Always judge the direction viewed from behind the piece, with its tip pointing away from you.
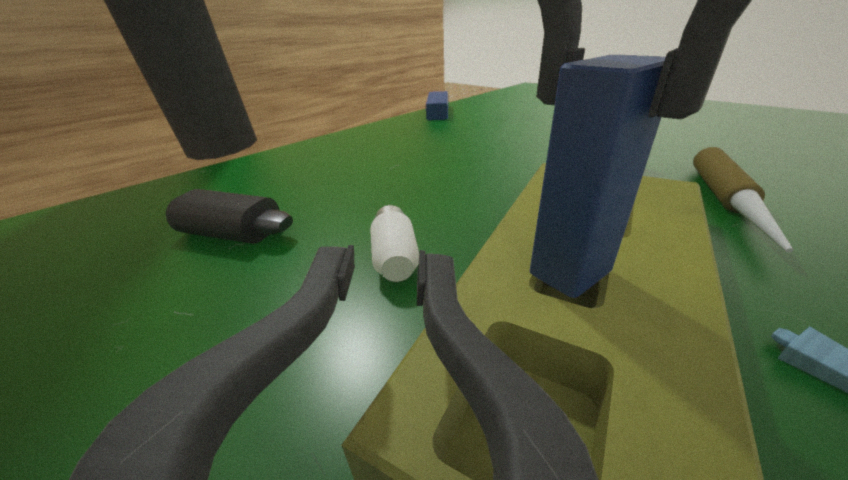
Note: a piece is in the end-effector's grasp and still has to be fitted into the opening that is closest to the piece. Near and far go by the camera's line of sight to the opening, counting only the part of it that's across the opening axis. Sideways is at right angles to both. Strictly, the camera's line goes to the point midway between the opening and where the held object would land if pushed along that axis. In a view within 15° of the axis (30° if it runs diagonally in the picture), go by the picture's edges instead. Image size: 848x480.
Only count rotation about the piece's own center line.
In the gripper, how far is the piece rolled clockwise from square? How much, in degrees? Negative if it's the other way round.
11
